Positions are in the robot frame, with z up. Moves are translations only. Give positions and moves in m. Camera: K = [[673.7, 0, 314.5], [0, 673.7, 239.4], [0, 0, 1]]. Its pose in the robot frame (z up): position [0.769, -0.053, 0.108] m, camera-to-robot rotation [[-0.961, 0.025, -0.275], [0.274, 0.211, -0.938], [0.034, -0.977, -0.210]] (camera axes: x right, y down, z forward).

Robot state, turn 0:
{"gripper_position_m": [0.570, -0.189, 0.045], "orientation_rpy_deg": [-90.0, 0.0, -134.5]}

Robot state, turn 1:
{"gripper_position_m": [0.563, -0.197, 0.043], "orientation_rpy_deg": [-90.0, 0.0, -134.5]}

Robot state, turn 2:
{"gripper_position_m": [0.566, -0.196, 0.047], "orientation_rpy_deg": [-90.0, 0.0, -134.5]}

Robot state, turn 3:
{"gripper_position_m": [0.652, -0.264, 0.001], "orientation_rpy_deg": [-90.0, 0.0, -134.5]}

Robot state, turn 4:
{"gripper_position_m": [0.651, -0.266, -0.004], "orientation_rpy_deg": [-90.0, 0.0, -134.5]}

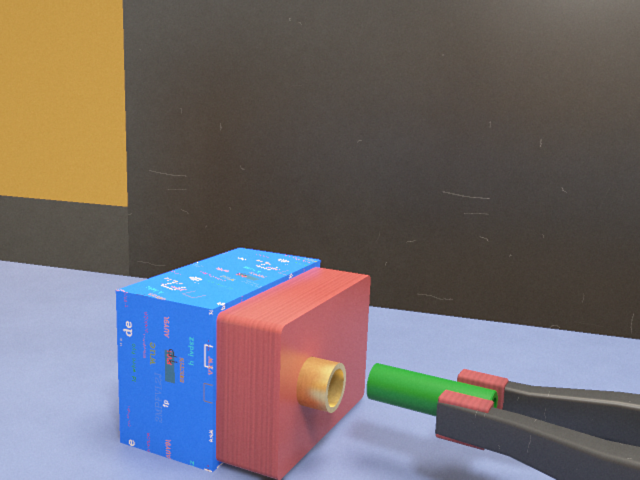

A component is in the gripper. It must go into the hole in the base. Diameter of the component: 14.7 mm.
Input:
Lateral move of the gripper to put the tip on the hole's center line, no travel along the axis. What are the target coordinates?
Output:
[0.660, -0.256, -0.004]
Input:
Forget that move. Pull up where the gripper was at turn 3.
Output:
[0.652, -0.264, 0.001]
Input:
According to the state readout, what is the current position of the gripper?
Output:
[0.651, -0.266, -0.004]
